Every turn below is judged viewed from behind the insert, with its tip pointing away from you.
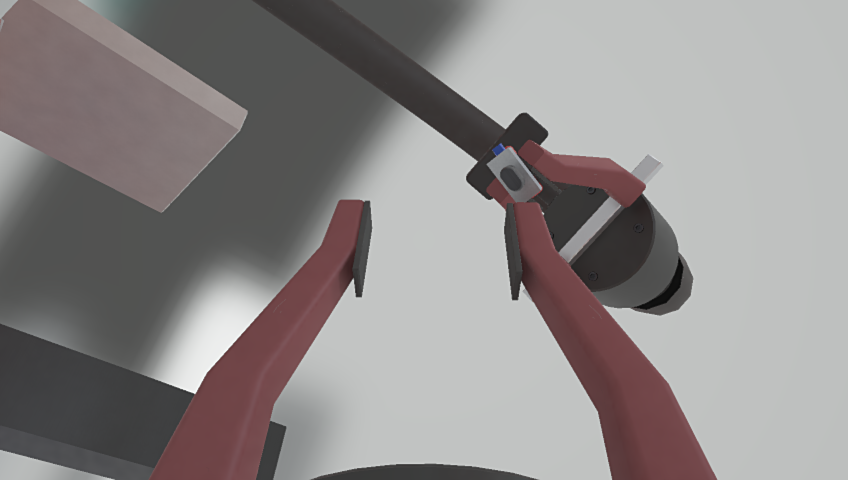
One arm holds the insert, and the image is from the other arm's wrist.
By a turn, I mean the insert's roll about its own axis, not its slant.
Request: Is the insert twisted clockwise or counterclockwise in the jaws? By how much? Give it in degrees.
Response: Counterclockwise, 12°
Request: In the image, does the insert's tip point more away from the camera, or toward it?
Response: Toward
